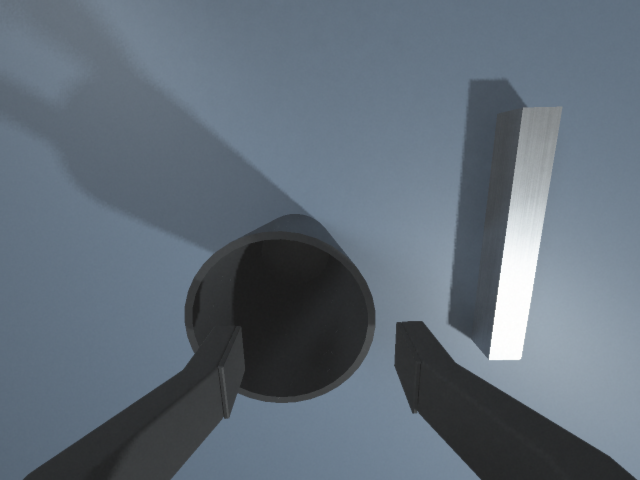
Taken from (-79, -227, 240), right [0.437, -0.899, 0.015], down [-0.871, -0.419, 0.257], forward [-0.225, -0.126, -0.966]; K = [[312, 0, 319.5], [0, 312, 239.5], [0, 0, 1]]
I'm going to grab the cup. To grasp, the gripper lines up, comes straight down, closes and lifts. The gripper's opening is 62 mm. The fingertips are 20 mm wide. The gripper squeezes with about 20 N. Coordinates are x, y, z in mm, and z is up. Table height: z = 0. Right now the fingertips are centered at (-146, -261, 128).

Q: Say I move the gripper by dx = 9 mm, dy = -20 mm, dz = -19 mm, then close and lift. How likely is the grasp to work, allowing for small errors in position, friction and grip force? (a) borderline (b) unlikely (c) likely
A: a

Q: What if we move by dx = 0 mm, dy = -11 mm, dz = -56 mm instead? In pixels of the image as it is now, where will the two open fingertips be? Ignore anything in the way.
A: (282, 298) and (388, 295)
